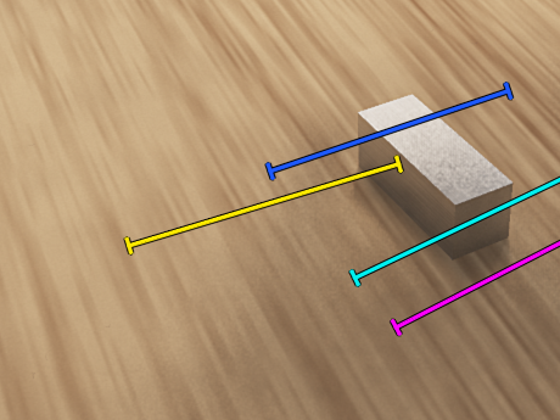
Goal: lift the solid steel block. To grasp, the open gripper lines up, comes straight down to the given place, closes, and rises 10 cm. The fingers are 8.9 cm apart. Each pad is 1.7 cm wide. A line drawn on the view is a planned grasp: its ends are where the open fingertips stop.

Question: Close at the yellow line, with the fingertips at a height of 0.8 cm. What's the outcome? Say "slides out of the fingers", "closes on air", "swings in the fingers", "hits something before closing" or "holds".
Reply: hits something before closing
